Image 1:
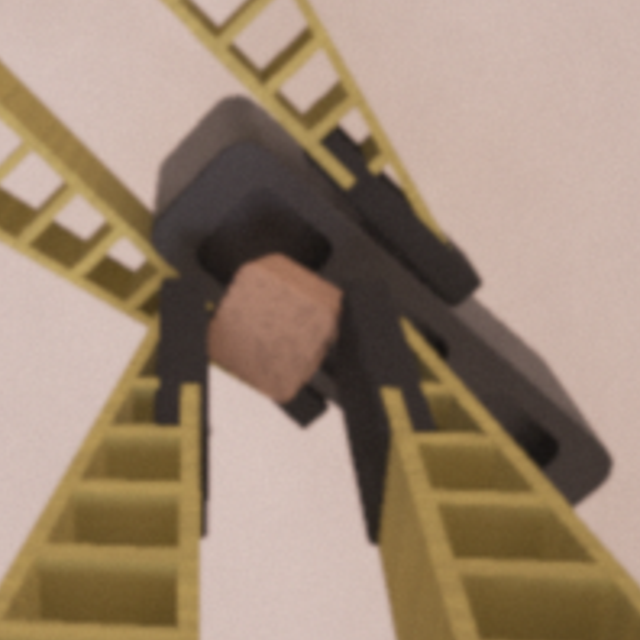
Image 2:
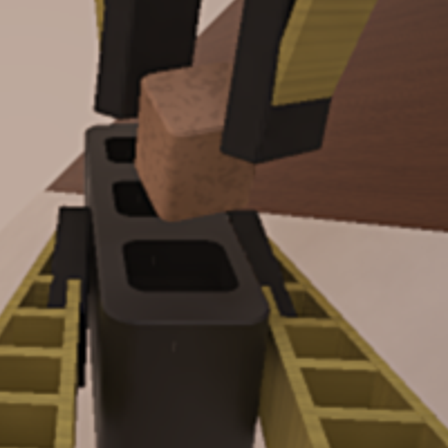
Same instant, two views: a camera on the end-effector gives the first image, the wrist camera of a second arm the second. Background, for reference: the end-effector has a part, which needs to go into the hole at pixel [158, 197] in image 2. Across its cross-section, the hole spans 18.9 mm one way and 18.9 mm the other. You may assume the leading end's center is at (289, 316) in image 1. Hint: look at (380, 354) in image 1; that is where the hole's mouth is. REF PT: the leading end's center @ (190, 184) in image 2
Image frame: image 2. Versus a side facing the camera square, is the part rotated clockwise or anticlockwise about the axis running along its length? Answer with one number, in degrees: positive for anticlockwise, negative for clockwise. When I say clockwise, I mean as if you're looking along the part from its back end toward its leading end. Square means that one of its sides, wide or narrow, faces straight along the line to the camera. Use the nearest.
27
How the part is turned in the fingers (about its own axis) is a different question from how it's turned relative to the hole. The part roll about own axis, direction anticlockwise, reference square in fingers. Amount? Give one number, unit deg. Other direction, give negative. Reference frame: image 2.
-30
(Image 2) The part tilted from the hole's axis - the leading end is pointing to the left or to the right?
left
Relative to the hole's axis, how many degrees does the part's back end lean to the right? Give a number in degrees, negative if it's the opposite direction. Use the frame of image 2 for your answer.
3
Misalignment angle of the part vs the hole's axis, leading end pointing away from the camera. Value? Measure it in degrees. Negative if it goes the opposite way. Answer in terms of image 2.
21
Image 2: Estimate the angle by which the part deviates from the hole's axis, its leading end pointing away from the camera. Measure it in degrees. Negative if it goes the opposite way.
21
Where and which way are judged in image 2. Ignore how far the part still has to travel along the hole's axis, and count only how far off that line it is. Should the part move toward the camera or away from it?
away
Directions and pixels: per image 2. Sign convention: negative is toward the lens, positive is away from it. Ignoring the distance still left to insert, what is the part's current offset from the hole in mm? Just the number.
-20.6
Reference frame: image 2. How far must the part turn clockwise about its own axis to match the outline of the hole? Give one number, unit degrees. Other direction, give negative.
14
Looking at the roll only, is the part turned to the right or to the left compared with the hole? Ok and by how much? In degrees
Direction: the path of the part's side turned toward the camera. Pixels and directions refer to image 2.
14° right
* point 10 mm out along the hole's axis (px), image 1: (389, 379)
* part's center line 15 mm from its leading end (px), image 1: (271, 329)
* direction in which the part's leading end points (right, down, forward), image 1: [0.36, -0.09, 0.93]
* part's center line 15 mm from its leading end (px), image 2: (199, 120)
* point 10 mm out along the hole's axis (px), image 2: (160, 153)
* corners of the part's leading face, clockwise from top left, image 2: (135, 164), (213, 149), (248, 206), (164, 223)
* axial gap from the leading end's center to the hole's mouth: 12.3 mm
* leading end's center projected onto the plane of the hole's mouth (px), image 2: (186, 245)
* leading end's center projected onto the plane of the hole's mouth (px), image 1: (283, 289)
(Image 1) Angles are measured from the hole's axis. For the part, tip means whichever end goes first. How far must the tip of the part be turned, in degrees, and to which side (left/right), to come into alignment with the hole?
10 degrees, left
